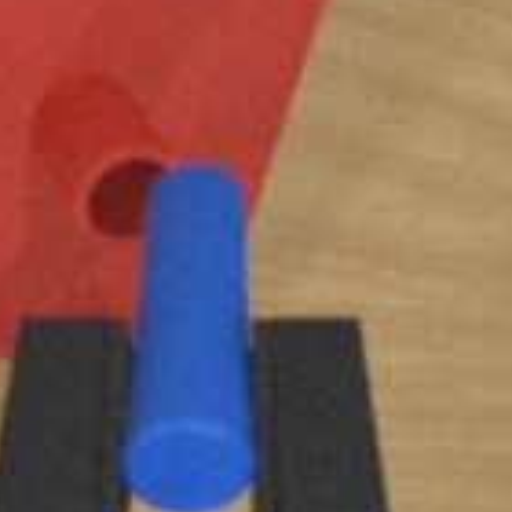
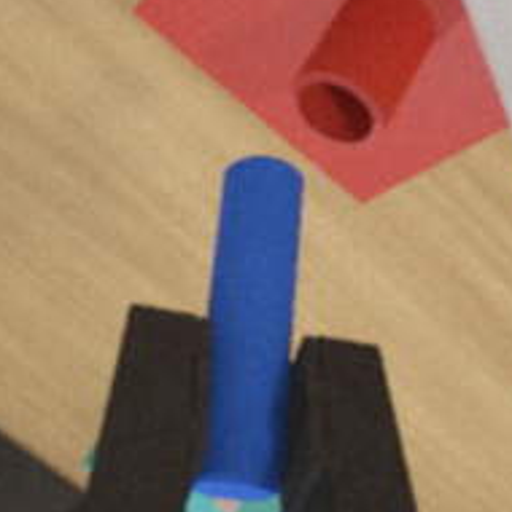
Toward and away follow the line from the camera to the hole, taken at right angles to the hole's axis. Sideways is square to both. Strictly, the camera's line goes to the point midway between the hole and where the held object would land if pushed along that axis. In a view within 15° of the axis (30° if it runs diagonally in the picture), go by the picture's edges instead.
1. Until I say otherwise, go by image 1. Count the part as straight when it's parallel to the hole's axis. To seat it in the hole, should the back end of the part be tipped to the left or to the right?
right

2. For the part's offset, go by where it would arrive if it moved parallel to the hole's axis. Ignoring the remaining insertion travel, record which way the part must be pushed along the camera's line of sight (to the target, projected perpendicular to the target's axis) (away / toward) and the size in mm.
Away, 3.2 mm

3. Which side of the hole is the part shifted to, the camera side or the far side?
The camera side, 3.2 mm.

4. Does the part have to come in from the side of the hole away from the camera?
No

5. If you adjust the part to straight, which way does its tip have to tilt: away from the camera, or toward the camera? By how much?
Toward the camera, 11 degrees

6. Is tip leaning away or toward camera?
away

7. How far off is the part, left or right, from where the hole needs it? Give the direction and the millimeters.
6.9 mm right

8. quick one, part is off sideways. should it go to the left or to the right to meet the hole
to the left

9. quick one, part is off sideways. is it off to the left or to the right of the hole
to the right
